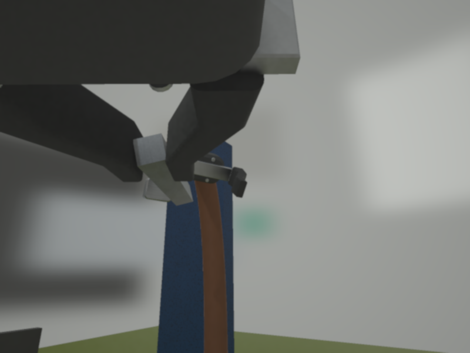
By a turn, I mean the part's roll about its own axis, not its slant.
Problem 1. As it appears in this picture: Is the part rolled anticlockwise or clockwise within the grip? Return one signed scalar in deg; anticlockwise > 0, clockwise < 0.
14

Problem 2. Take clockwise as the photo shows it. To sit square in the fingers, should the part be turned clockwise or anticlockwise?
Clockwise

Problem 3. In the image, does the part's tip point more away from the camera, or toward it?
Away

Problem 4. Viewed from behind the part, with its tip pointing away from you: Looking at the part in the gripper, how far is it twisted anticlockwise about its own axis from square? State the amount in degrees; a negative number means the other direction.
14

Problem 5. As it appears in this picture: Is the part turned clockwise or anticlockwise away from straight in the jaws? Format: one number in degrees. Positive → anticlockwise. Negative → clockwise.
14
